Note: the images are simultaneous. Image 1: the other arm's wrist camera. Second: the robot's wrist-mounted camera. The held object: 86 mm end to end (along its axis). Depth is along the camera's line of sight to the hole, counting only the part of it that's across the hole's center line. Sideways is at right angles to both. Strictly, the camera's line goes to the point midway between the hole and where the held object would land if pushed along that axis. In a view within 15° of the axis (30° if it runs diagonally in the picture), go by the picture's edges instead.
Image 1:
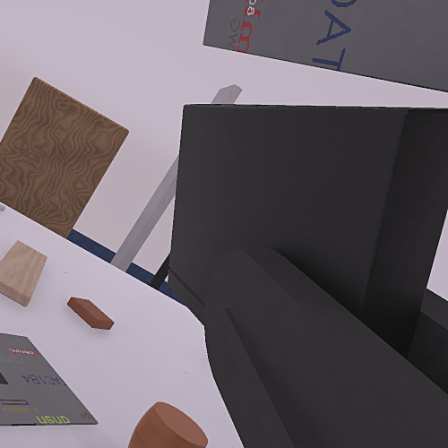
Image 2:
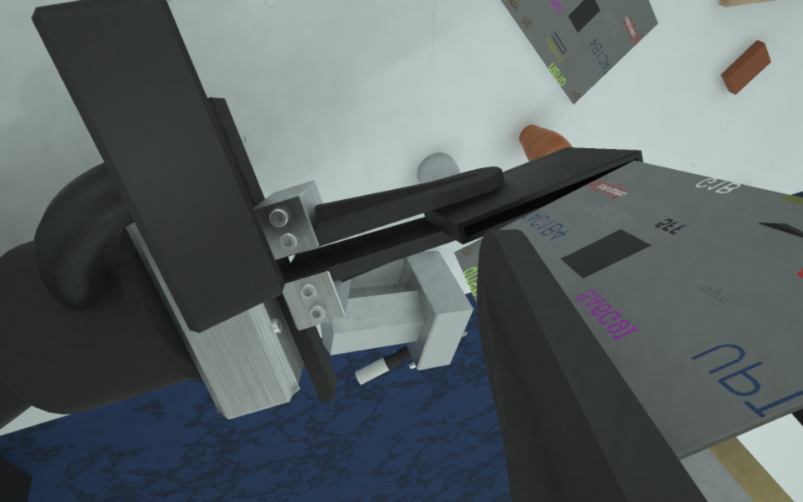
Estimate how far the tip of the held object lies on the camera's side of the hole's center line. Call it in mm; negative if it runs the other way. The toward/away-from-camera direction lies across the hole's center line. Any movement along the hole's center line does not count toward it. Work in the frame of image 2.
5.3
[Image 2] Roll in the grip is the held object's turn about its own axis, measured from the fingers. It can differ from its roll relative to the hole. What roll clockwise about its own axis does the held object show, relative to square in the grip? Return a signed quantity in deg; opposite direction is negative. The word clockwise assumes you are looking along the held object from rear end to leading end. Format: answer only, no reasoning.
-27
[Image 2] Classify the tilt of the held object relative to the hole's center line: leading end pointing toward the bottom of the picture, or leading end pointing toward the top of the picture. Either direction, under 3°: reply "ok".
Up
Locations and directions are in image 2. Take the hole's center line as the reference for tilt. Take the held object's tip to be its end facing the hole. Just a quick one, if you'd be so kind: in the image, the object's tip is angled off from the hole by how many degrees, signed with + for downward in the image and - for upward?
-6°
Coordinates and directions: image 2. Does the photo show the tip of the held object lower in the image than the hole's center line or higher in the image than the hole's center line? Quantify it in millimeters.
4.0 mm lower
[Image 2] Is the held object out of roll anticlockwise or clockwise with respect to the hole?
Anticlockwise
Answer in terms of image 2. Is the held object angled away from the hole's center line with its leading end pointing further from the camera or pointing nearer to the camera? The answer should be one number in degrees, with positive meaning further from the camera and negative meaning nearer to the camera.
9
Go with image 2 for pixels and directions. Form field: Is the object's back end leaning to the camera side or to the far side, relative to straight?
The back end leans 9° to the camera side.
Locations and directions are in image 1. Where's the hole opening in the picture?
[274, 105]
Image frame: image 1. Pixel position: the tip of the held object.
[308, 65]
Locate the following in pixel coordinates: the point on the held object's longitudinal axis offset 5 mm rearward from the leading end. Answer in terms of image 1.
[319, 23]
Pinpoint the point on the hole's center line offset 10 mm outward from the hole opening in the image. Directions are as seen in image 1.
[284, 32]
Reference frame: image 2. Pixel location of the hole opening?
[553, 196]
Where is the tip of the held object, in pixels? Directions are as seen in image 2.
[542, 208]
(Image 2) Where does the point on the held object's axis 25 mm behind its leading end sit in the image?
[577, 232]
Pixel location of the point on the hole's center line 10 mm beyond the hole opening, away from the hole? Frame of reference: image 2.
[573, 201]
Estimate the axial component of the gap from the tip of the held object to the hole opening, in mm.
5.2
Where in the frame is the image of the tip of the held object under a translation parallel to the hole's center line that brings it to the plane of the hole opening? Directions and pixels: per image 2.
[533, 206]
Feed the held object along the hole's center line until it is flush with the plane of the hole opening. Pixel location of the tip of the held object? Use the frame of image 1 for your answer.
[301, 106]
